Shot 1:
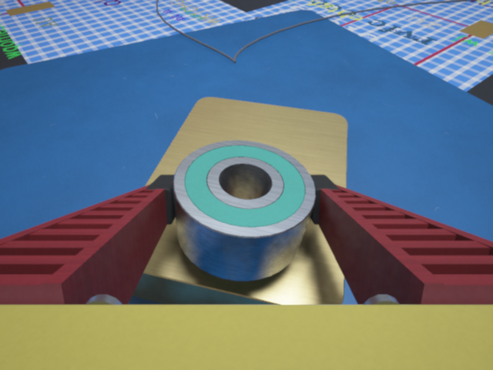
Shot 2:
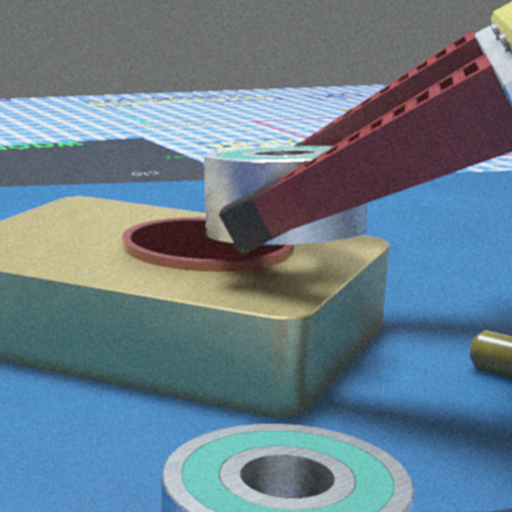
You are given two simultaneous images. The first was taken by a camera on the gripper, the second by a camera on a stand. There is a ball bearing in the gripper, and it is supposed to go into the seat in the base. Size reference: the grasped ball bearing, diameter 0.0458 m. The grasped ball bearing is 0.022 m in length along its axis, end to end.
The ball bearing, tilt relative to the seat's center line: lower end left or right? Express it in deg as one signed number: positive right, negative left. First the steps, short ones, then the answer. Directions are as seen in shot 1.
Lower end at (239,225)
20 mm back along its center line: (244,185)
If it were straight, that would be at (239,188)
The difference has a component of 5.5 px right
At about 3.08 px/mm, that's 5.5 / 3.08 = 1.8 mm
Its back end leans asin(1.8 / 20) = 5° that way, so its lower end points left
Final answer: -5
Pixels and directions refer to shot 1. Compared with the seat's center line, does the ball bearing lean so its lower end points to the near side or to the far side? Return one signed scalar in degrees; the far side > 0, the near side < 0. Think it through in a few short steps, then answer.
If it were straight, the ball bearing would be seen about 35° from end-on
It's seen about 40° from end-on
Its back end leans 40 - 35 = 5° to the far side, so its lower end points to the near side
Final answer: -5
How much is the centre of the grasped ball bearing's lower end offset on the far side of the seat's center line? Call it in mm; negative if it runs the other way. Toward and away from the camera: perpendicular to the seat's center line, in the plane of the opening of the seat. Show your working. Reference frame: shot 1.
Shot 1: lower end at (239,225), seat at (257,187)
Shot 2: lower end at (286,231), seat at (208,237)
Let g be the gap along the axis, d the offset away from shot 1's camera, and s the offset to the right in shot 1
s ≈ -6.7 mm
In shot 1 it looks -14.2 mm out along the axis: 0.67 g + 0.74 d + 0.03 s = -14.2
In shot 2 it looks 2.6 mm out along the axis: 0.97 g + 0.05 d + 0.25 s = 2.6
Solving: g = 5.6 mm, d = -24.0 mm
Final answer: -24.0
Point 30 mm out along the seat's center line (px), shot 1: (260,132)
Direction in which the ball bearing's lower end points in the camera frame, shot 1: [-0.09, 0.74, 0.67]
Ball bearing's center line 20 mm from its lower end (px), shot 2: (285,160)
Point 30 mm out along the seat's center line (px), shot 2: (211,136)
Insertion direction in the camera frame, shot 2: [-0.03, 0.94, 0.34]
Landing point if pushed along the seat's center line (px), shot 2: (285,250)
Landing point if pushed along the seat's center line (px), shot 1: (239,233)
